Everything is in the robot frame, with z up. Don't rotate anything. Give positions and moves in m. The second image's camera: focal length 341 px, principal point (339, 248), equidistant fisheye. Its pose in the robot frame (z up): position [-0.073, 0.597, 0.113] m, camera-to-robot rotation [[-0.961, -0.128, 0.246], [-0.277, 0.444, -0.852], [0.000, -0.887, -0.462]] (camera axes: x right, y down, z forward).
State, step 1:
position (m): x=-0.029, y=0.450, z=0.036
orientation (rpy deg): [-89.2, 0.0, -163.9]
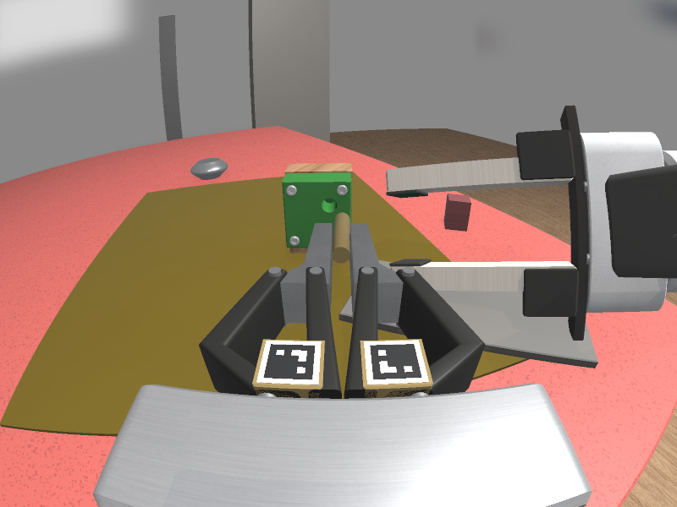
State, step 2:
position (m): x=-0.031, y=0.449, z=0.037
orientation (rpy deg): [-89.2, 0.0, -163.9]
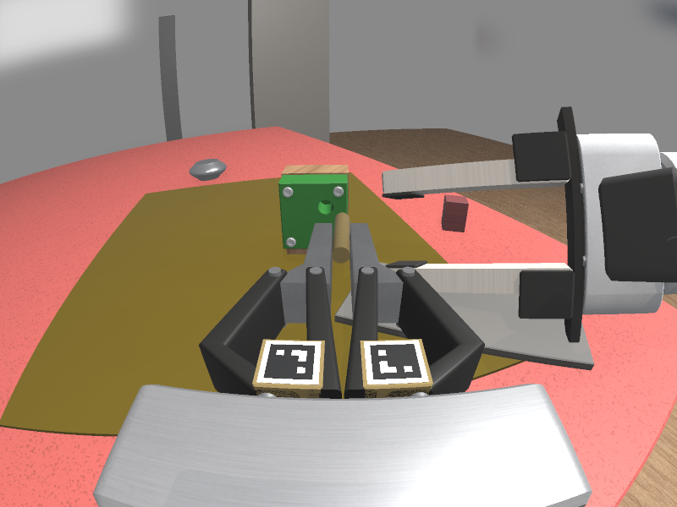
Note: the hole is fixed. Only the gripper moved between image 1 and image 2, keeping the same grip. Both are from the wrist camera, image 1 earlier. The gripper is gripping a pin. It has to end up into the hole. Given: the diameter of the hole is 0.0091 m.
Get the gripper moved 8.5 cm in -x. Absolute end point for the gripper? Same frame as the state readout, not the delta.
x=-0.116, y=0.449, z=0.037

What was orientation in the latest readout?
[-89.2, 0.0, -163.9]
